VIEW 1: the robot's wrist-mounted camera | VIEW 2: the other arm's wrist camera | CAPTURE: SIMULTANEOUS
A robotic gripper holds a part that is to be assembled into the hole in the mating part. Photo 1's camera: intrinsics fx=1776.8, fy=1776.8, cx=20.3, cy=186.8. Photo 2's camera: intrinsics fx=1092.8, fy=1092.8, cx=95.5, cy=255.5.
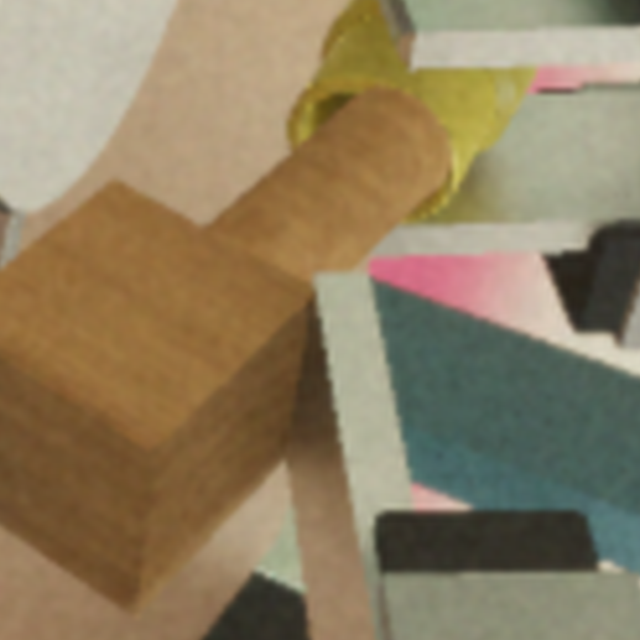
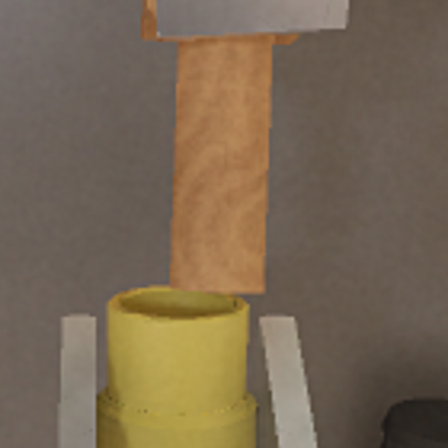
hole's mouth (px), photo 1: (369, 153)
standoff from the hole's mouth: 2 mm
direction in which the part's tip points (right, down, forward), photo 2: [-0.03, 1.00, 0.03]
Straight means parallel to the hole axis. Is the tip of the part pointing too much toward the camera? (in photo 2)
Yes
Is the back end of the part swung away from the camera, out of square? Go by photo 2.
Yes
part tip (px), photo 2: (216, 290)
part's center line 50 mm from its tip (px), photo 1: (77, 434)
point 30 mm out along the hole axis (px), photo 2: (181, 64)
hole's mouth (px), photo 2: (177, 301)
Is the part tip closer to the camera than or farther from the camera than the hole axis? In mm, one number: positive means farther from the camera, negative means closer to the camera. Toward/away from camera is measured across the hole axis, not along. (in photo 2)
-3
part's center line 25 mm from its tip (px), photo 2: (223, 89)
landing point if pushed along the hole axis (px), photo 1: (405, 127)
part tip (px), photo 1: (397, 140)
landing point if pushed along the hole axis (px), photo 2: (215, 307)
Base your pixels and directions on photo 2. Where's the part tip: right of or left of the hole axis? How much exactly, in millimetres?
right, 5 mm
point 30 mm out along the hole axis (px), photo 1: (248, 344)
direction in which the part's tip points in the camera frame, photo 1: [0.64, -0.48, 0.60]
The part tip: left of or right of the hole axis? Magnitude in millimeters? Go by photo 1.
right, 2 mm
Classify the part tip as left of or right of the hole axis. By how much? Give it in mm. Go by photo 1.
right, 2 mm
